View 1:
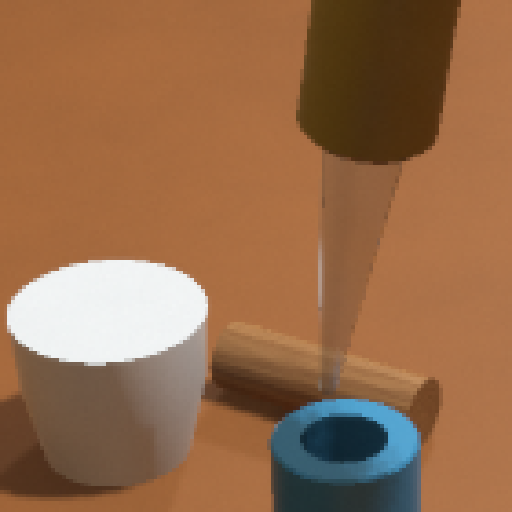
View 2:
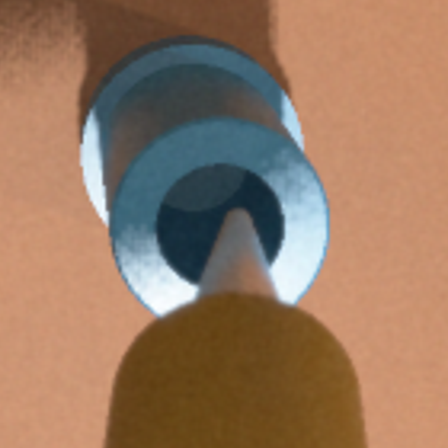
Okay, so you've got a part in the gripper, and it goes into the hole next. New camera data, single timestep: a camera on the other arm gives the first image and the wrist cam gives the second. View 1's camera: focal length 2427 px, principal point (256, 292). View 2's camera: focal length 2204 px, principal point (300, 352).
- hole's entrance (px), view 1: (344, 438)
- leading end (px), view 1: (327, 389)
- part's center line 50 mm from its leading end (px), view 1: (376, 62)
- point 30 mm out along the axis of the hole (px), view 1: (339, 243)
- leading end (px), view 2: (237, 221)
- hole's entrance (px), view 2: (220, 228)
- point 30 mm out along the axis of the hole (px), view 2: (248, 301)
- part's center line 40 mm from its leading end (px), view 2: (236, 401)
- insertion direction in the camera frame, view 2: [-0.11, -0.24, 0.96]
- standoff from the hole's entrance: 7.3 mm
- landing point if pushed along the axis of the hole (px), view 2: (231, 206)
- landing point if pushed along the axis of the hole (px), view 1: (328, 435)
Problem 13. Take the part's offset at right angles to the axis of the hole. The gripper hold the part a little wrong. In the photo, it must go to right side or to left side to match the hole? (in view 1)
Right side
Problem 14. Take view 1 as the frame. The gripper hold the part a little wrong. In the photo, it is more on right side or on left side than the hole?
Left side
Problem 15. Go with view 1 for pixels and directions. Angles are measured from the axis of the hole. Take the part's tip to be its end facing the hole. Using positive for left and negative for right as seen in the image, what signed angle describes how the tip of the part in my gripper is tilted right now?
8.2°
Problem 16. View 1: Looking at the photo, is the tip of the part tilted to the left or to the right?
To the left.
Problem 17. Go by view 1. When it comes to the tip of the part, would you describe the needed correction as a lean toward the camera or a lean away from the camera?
Toward
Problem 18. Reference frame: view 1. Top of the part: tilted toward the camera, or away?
Toward
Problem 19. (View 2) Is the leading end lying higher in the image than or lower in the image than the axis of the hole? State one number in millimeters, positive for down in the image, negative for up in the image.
-2.0
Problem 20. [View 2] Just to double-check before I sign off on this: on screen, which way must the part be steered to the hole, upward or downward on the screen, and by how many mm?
Downward, 2.0 mm
